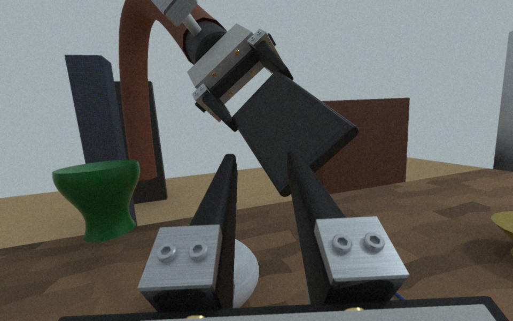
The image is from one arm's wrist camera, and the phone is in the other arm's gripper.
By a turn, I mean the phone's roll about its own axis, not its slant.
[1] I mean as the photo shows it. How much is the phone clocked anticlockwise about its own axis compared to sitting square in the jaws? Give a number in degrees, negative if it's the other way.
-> 5
